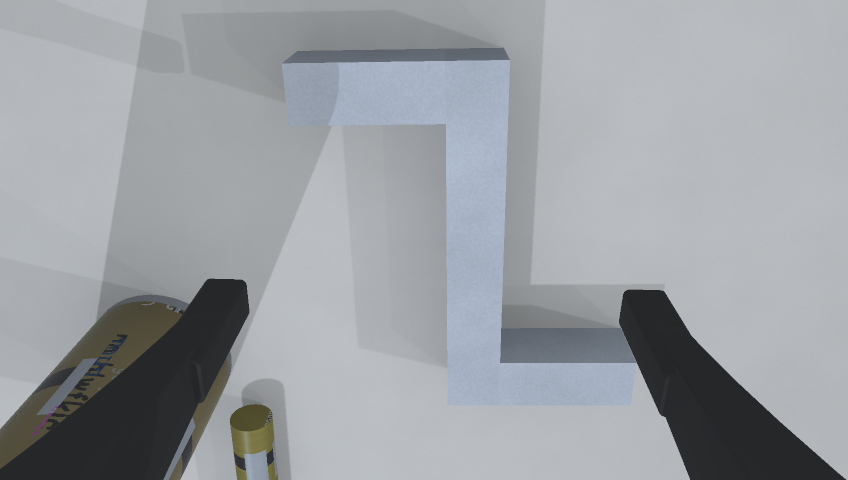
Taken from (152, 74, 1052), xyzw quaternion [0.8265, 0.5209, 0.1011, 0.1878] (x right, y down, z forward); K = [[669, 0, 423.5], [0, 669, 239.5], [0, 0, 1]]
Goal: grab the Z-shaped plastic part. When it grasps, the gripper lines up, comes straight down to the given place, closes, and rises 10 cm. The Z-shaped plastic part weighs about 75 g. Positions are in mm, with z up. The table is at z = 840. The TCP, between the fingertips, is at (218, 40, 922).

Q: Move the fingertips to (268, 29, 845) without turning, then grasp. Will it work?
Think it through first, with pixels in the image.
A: Open fingertips: (353, 311) and (585, 317)
Their height above the table: 5 mm
Way in: clear.
The fingers overlap it by 17 mm from their tips.
Width at the pads: 17 mm
Once gripped, the pads press on it head-on.
Weight: about 75 g
Center of mass: (473, 238), 33 mm horizontally from the middle of where it's gripped
The pads can hold that.
Answer: Yes

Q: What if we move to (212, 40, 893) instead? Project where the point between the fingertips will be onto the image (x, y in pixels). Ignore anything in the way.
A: (424, 227)

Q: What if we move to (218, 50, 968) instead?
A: (488, 423)

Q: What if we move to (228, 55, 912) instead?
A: (506, 290)

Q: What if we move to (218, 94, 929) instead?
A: (677, 220)

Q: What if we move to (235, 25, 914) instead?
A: (408, 360)

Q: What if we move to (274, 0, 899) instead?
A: (392, 460)

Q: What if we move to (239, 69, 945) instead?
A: (614, 389)

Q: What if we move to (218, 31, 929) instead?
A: (397, 332)
